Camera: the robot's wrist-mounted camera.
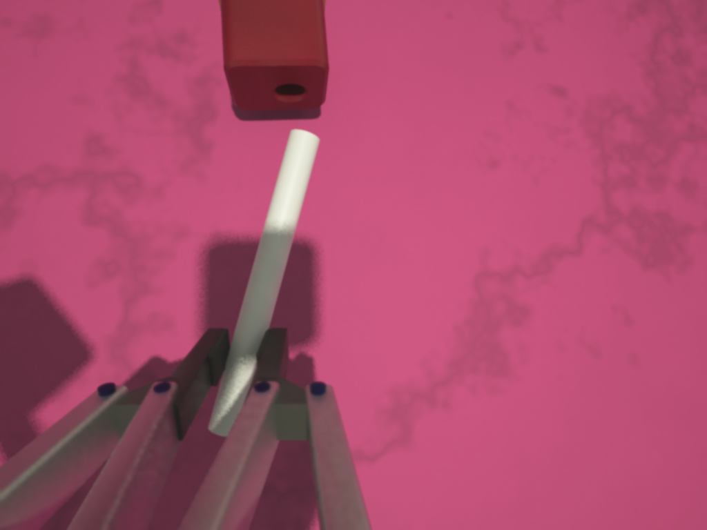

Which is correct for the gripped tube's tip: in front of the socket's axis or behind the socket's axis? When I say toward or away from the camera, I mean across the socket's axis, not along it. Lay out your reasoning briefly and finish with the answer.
Leading end at (305, 136), socket at (290, 93)
Gap along the axis ≈ 23.0 mm
Pushed straight in, it lands at (300, 78)
Its miss has a component of 14.4 px toward the viewer
Scale that way ≈ 1.38 px/mm
Offset = 14.4 / 1.38 = 10.4 mm
Final answer: In front
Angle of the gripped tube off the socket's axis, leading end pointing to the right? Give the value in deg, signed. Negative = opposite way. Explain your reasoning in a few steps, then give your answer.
Leading end at (305, 136)
50 mm back along its center line: (269, 266)
If it were straight, that would be at (314, 269)
The difference has a component of 45.7 px to the left
At about 2.81 px/mm, that's 45.7 / 2.81 = 16.3 mm
Its tail end leans asin(16.3 / 50) = 19° that way, so its leading end points to the right
Final answer: 19
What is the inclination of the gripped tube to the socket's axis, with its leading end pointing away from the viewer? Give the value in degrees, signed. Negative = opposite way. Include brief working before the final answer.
If it were straight, the gripped tube would be seen about 66° from end-on
It's seen about 72° from end-on
Its tail end leans 72 - 66 = 6° away from the viewer, so its leading end points toward the viewer
Final answer: -6
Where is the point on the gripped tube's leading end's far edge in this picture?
(305, 141)
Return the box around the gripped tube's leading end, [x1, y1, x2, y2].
[290, 129, 319, 142]
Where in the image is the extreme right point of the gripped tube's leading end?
(319, 140)
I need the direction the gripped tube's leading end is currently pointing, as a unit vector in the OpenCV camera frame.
[0.25, -0.96, 0.08]
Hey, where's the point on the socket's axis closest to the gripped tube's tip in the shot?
(294, 148)
